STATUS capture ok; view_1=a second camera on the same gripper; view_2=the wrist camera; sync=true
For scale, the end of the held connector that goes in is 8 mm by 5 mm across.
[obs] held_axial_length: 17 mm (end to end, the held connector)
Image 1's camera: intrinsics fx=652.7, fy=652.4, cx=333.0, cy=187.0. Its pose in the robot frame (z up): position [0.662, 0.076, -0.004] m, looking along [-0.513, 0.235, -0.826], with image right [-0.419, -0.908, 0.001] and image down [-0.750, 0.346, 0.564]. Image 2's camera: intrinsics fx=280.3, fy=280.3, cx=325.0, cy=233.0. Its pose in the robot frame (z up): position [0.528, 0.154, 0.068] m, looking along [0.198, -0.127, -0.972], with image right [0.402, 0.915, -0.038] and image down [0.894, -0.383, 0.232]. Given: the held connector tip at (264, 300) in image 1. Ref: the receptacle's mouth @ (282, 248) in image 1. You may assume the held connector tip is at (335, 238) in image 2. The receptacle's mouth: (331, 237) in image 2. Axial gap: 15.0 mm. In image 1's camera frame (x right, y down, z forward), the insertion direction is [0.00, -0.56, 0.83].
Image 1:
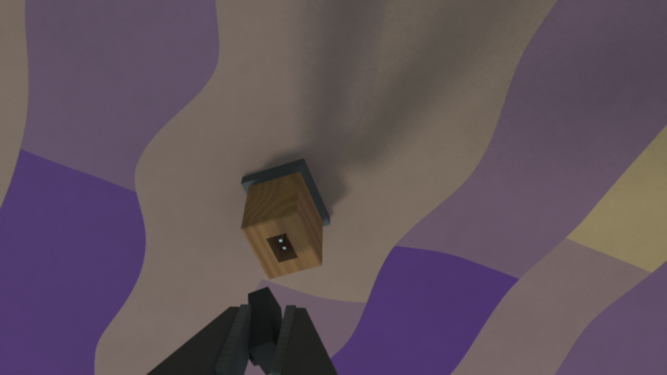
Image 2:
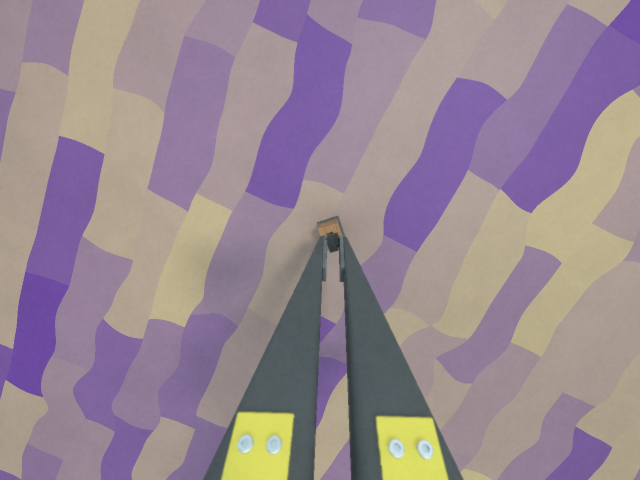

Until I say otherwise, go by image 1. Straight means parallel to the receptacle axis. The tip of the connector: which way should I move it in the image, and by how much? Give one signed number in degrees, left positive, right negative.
-8°
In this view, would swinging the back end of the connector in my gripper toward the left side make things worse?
No
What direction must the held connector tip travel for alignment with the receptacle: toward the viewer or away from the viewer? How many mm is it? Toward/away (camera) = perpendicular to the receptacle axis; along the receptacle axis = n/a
3.5 mm toward
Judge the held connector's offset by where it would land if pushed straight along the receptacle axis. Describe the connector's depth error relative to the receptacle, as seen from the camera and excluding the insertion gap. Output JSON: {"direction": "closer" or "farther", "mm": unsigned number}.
{"direction": "farther", "mm": 3.5}
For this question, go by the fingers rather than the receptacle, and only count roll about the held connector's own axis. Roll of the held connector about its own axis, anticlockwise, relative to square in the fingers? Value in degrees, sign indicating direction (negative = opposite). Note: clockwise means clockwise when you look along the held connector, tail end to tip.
20
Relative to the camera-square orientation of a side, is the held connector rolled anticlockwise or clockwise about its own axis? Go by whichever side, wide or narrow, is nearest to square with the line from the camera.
Anticlockwise
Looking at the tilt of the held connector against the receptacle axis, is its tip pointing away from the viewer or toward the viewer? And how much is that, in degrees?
1° toward
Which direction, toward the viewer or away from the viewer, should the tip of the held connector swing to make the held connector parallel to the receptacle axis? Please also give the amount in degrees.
1° away
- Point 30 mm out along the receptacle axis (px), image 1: (273, 339)
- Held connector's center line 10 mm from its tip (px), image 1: (267, 333)
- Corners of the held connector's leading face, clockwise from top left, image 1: (247, 292), (267, 285), (281, 307), (261, 314)
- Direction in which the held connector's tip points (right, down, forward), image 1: [-0.14, -0.59, 0.80]
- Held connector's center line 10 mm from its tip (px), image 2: (333, 242)
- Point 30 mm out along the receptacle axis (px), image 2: (330, 249)
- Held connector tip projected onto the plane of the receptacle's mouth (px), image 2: (335, 233)
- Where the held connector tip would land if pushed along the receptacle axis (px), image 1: (269, 257)
